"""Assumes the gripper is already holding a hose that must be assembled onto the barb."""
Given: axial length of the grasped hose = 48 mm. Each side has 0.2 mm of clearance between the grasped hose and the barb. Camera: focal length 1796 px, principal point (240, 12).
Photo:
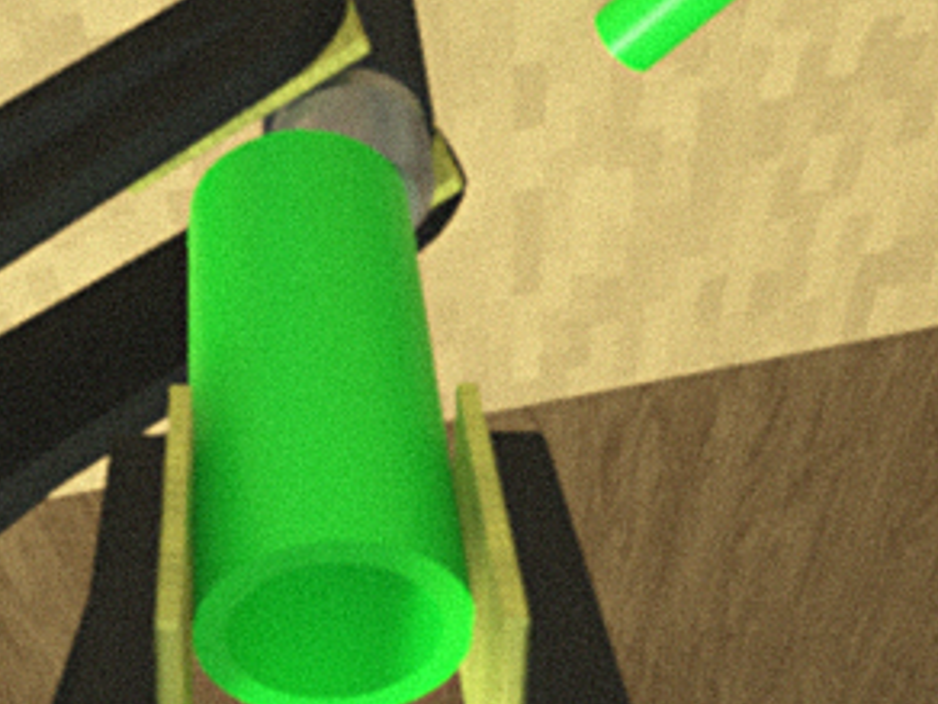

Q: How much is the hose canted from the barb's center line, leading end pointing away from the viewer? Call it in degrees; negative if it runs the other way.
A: -5

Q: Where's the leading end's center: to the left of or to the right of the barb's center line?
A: left

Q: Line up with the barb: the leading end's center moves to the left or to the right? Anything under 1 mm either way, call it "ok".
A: right

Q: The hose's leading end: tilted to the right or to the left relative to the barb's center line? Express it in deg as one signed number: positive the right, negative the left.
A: -1
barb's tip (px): (355, 205)
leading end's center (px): (298, 213)
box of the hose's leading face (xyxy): [189, 127, 408, 294]
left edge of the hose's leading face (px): (189, 222)
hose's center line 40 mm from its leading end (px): (327, 547)
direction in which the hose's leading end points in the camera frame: [-0.03, -0.57, 0.82]
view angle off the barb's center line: 37 degrees
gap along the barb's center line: 1.3 mm
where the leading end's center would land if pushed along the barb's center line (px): (298, 206)
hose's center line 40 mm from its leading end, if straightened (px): (314, 521)
